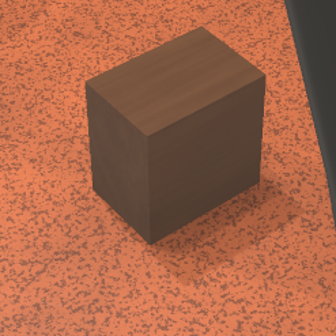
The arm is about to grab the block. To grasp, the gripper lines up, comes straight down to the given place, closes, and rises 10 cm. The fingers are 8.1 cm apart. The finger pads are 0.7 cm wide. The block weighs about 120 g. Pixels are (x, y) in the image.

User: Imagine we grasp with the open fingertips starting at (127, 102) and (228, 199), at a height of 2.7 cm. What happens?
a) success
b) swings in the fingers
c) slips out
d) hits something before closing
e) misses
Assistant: a
